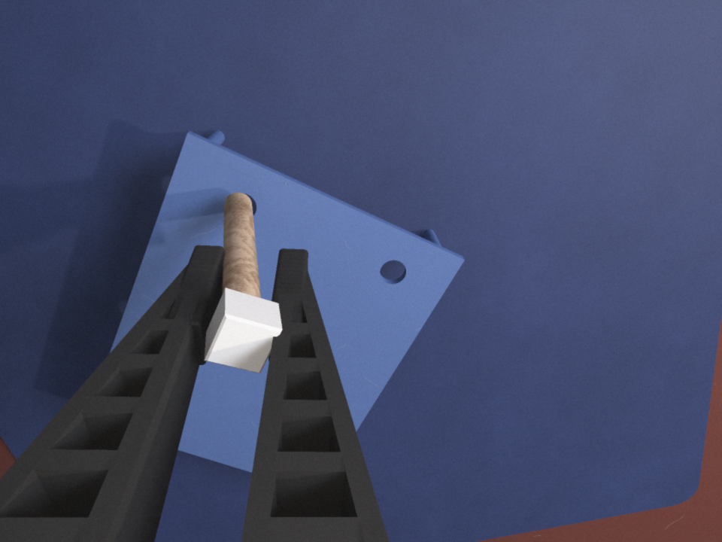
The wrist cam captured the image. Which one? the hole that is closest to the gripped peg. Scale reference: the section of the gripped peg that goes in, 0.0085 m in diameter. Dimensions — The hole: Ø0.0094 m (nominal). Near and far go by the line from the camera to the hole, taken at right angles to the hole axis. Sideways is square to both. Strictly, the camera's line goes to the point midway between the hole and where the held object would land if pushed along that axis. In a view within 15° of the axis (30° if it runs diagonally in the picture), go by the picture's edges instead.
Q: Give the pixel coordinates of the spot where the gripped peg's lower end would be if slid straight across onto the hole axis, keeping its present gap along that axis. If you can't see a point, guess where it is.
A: (239, 213)
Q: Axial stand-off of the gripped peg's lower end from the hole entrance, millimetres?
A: 6.4 mm
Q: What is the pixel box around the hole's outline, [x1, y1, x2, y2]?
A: [227, 193, 256, 220]
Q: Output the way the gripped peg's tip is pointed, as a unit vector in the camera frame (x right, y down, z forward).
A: [-0.22, -0.49, 0.85]
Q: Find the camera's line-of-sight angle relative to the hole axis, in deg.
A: 20.9°
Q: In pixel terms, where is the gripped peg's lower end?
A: (238, 205)
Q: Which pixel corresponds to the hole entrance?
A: (242, 206)
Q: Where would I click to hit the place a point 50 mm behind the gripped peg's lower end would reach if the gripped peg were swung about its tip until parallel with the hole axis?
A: (203, 275)
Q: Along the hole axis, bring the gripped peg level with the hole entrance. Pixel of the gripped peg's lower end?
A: (241, 198)
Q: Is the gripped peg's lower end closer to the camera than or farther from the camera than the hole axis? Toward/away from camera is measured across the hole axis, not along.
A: closer
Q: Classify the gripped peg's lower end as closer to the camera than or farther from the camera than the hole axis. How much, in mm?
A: closer, 2.4 mm
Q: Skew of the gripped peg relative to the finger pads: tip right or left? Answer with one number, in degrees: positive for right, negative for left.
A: -9.6
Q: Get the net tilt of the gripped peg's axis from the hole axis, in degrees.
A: 10.2°
